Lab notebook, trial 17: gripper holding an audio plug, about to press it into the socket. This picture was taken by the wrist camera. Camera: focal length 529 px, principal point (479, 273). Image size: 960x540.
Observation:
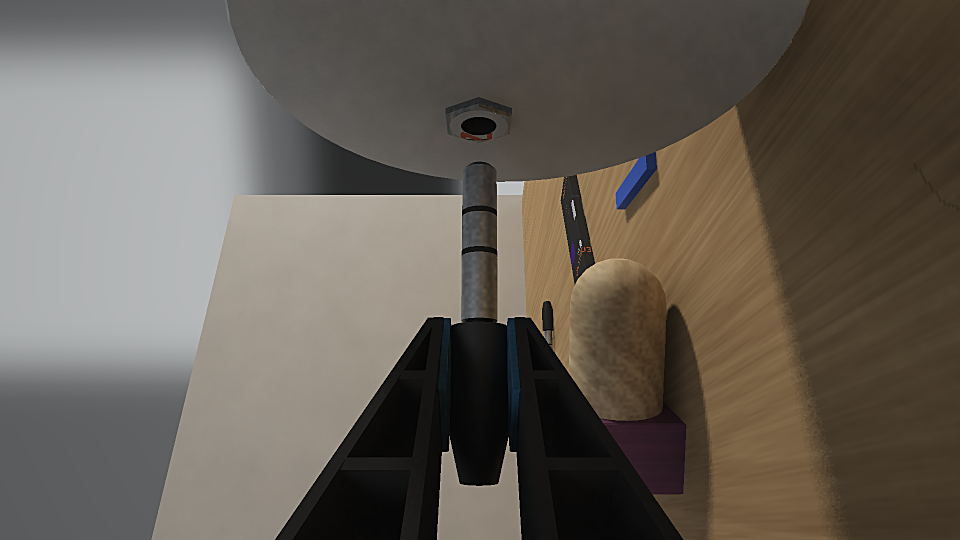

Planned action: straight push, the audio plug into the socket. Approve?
Yes. It's lined up and straight, so guide it straight in.
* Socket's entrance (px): (478, 126)
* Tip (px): (479, 166)
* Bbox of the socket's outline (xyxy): [461, 116, 496, 135]
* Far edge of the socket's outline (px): (478, 135)
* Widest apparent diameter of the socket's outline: 35 px
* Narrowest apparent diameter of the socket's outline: 19 px
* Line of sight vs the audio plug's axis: 64°
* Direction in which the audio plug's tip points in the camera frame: [0.00, -0.97, 0.25]
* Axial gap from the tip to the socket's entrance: 8.5 mm
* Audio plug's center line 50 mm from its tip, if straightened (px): (479, 448)
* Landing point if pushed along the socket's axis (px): (479, 126)
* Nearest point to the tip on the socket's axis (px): (478, 167)
